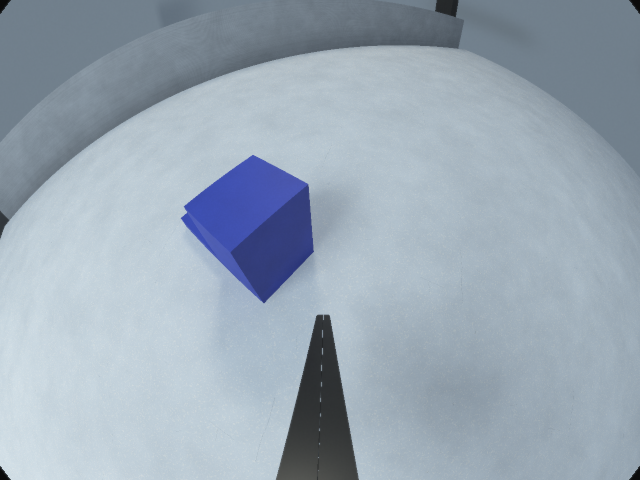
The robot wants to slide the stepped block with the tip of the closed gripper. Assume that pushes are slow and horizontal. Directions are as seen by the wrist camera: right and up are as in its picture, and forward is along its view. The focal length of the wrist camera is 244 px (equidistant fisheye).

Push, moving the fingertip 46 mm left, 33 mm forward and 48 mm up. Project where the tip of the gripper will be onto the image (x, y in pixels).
(247, 222)

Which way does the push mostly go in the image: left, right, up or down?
up

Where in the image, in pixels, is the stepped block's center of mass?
(248, 229)

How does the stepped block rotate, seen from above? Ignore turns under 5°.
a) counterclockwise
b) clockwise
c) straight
c
